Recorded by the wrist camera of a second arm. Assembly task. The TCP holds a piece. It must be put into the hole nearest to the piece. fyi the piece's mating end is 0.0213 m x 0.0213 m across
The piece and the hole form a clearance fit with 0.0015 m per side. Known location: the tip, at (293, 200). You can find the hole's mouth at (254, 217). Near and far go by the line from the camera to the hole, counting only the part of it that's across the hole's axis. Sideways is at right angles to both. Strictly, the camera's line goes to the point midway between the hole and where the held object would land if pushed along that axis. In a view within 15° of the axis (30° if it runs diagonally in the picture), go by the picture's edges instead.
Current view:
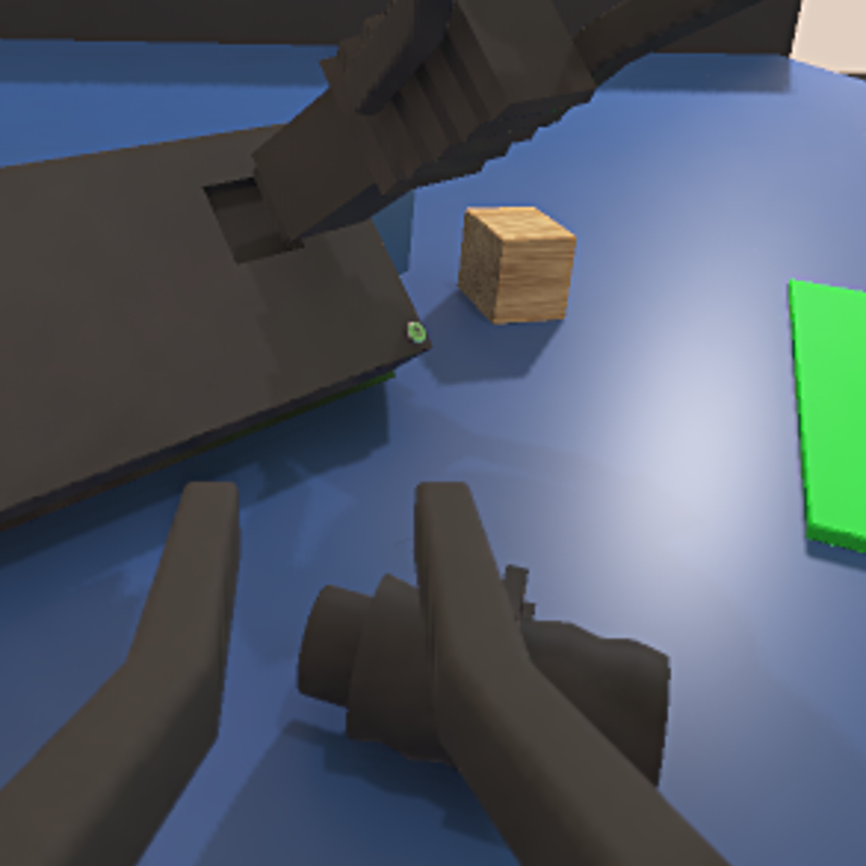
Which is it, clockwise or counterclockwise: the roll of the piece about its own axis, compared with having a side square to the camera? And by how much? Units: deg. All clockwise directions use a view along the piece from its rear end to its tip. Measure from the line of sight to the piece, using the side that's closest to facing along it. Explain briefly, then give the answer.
Across its tip, its midline runs from (279, 168) to (308, 233)
Square to the camera, that would run from (271, 171) to (315, 229)
So it's rolled about 17° clockwise
=> Clockwise, 17°
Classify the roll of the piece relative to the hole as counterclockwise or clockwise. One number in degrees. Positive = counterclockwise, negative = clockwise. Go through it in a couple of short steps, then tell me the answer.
Across its tip, its midline runs from (279, 168) to (308, 233)
Matched to the hole, that would run from (280, 168) to (307, 233)
So it's rolled about 2° counterclockwise
=> +2
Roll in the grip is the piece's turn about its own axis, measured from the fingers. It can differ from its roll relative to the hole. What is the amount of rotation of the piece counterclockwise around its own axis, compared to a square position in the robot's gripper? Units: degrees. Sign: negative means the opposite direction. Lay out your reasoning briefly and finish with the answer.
Across its tip, its midline runs from (279, 168) to (308, 233)
Square in the fingers, that would run from (287, 168) to (300, 234)
So it's rolled about 17° counterclockwise
=> +17
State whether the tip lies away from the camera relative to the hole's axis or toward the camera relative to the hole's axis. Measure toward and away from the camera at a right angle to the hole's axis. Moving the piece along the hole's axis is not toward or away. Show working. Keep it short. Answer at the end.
Tip at (293, 200), hole at (254, 217)
Gap along the axis ≈ 10.8 mm
Pushed straight in, it lands at (275, 217)
Its miss has a component of 14.8 px away from the camera
Scale that way ≈ 2.7 px/mm
Offset = 14.8 / 2.7 = 5.5 mm
=> Away
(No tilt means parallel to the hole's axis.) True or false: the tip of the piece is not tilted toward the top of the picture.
False
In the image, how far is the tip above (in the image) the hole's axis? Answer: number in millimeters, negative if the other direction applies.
-4.1
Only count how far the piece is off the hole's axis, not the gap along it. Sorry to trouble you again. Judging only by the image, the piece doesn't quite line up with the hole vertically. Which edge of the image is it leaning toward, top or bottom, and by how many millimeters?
Bottom, 4.1 mm
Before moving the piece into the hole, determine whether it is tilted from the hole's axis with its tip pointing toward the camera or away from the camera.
Toward
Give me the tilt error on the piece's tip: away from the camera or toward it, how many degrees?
Toward the camera, 3°
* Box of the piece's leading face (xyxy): [252, 163, 334, 240]
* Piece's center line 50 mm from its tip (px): (411, 111)
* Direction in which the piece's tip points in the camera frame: [-0.58, 0.40, 0.71]
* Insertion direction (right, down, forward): [-0.50, 0.43, 0.75]
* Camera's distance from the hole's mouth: 27.8 cm
